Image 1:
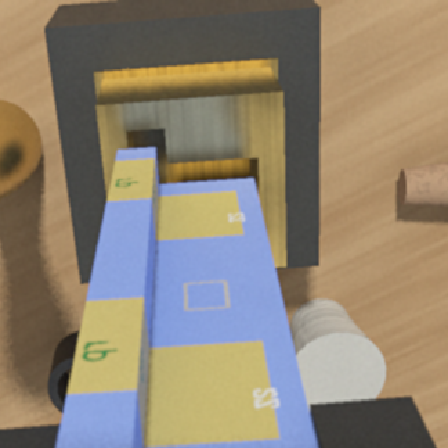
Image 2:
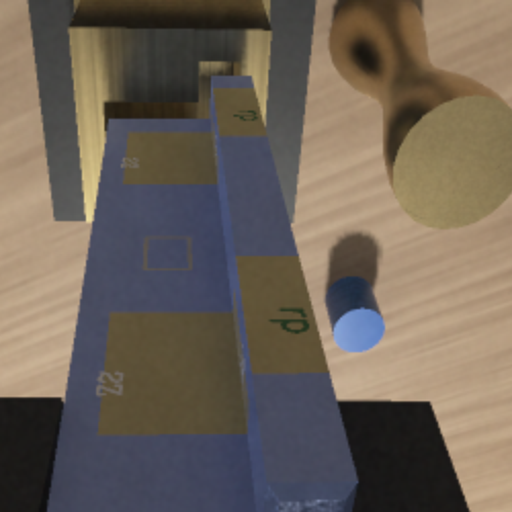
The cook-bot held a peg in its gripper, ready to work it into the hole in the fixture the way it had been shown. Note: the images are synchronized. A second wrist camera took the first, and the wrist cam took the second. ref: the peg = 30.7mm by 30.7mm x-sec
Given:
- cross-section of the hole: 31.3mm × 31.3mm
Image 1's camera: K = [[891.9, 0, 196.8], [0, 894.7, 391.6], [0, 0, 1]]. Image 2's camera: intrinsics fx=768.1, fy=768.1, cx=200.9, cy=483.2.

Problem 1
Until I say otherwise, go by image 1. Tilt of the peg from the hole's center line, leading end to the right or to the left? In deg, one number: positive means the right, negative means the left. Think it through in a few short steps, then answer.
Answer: Leading end at [189, 208]
50 mm back along its center line: [192, 298]
If it were straight, that would be at [197, 297]
The difference has a component of 5.2 px to the left
At about 5.3 px/mm, that's 5.2 / 5.3 = 1.0 mm
Its rear end leans asin(1.0 / 50) = 1° that way, so its leading end points to the right
=> 1
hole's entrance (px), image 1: [195, 190]
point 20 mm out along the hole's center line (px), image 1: [199, 218]
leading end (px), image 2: [179, 148]
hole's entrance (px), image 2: [171, 134]
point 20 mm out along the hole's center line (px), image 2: [170, 167]
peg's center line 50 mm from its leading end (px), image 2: [182, 252]
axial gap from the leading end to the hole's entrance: 11.0 mm
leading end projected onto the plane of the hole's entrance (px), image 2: [179, 130]
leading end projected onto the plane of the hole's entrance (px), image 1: [188, 193]
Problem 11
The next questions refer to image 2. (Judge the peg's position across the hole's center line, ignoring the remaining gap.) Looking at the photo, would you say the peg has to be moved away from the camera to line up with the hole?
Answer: Yes
